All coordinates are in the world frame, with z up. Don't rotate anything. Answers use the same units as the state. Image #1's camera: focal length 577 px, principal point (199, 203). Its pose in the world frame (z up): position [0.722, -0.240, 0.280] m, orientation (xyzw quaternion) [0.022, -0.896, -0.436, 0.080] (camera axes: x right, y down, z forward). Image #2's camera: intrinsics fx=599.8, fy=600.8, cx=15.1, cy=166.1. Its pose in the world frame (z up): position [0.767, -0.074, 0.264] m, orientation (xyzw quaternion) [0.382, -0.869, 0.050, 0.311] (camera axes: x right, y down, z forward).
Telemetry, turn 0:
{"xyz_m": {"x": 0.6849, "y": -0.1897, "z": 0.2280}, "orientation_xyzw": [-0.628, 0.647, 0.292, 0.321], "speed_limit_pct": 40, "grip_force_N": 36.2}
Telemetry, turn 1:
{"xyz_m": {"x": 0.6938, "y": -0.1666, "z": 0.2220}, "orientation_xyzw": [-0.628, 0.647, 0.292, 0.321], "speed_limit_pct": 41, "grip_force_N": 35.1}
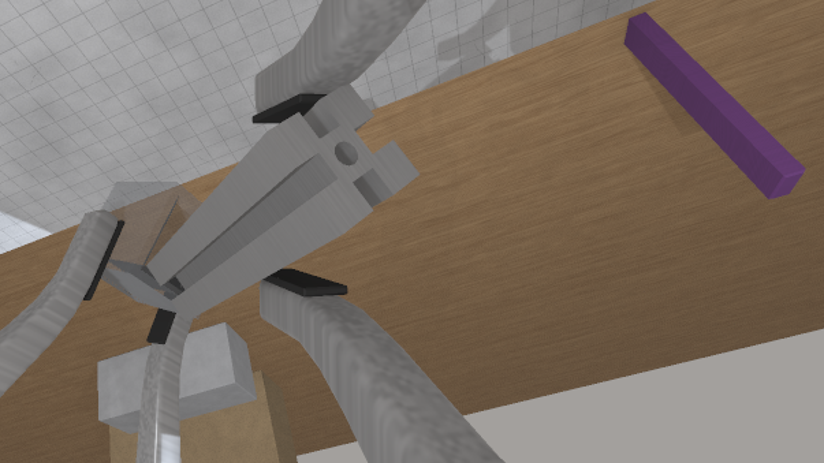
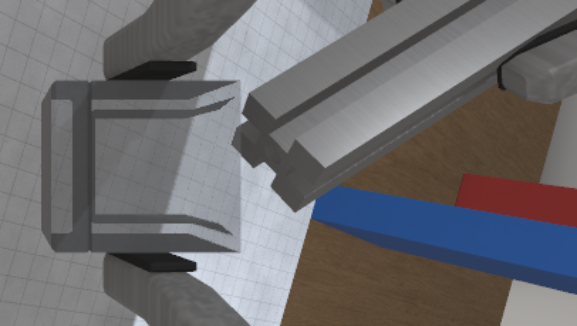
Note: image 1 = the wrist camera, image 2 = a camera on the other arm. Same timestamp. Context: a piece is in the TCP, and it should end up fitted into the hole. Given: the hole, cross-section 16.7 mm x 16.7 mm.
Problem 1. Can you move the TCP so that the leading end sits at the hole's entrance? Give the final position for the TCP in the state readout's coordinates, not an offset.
{"x": 0.6933, "y": -0.1627, "z": 0.2132}
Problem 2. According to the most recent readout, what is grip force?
35.1 N
